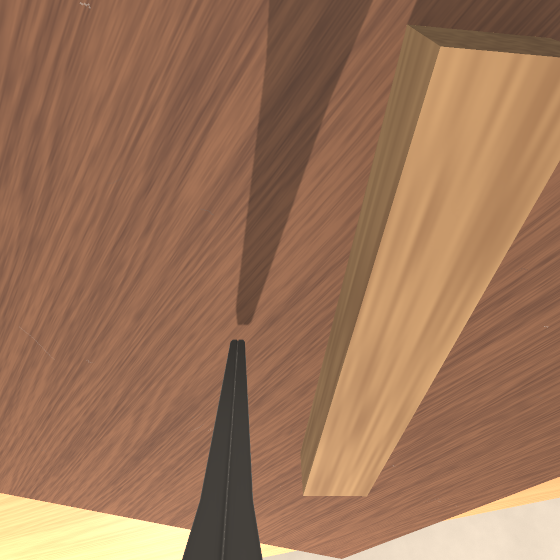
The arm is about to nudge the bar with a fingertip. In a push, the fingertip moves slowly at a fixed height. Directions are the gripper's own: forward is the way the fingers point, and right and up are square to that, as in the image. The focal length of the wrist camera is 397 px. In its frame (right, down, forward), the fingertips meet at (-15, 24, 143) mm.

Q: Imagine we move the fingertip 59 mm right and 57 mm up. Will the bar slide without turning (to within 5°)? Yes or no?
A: No

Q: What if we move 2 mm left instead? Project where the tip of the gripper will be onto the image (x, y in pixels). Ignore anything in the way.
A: (233, 346)

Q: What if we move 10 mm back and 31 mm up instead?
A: (231, 303)

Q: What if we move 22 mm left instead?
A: (177, 346)

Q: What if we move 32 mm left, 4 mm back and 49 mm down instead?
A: (167, 426)

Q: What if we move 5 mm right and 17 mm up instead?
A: (251, 312)

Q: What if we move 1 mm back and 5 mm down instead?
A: (239, 357)
